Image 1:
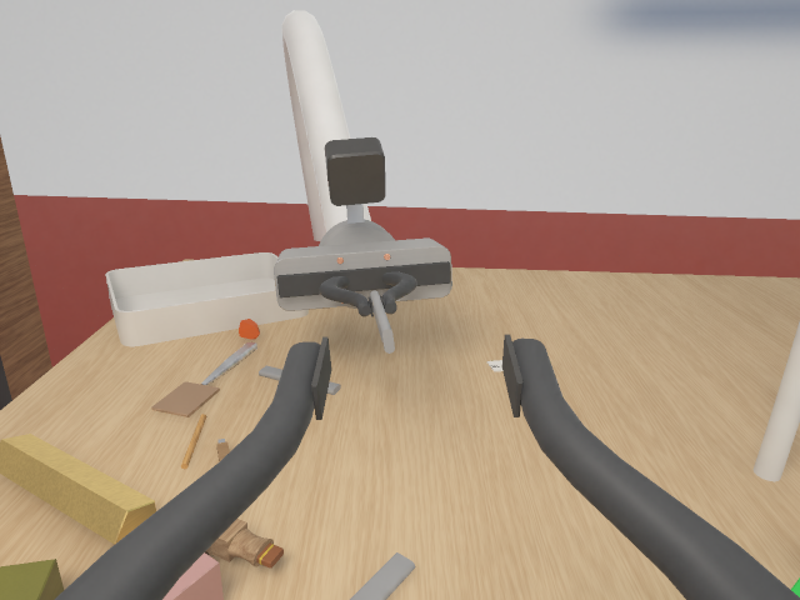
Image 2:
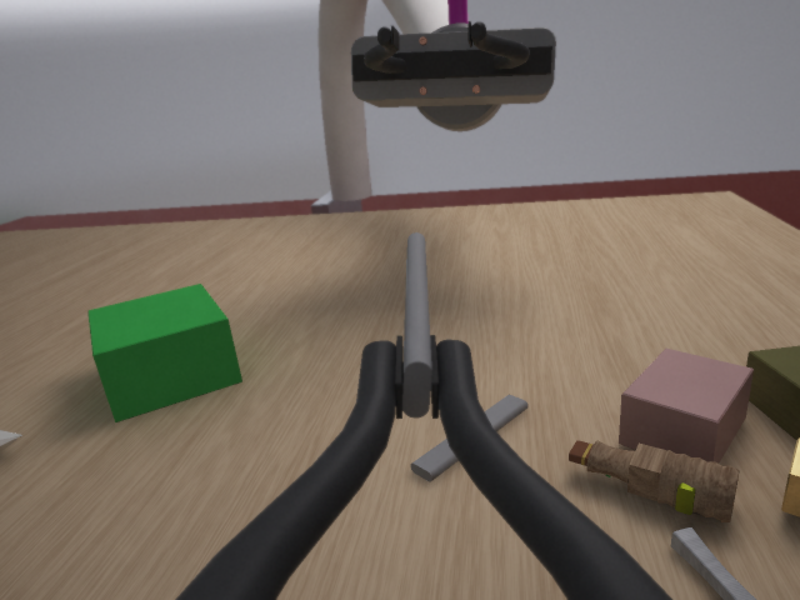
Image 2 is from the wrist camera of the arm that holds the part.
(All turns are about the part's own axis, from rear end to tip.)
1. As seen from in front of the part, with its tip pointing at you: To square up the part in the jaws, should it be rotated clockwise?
Yes
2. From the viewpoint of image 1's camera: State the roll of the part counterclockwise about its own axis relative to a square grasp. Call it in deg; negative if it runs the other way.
4
